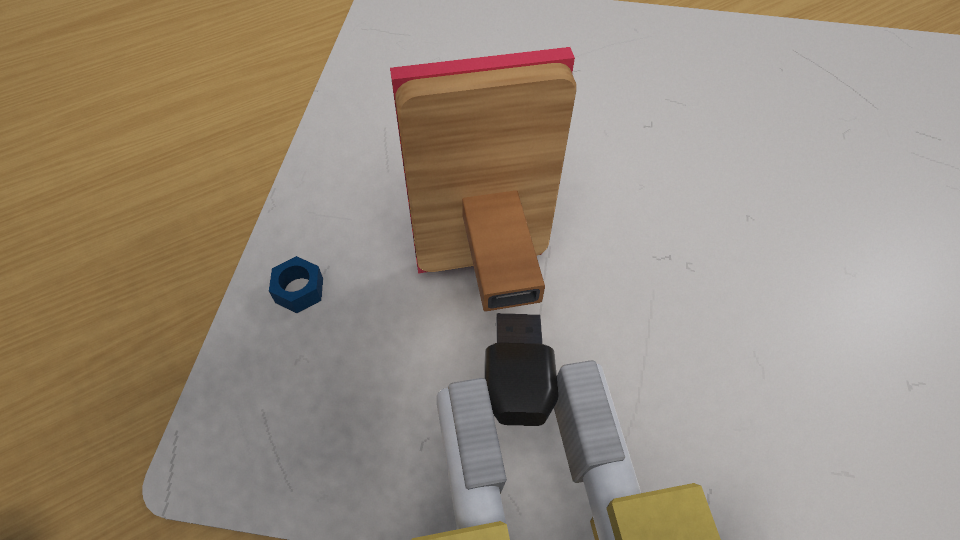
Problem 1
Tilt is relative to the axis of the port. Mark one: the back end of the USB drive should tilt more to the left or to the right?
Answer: right
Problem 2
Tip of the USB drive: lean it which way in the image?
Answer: Left
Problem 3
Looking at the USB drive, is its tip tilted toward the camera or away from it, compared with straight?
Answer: away
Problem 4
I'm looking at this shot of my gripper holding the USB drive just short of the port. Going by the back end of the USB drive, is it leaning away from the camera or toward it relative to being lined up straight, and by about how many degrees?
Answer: Toward the camera, 14°
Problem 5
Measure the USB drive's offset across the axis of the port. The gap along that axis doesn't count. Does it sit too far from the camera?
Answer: Yes.
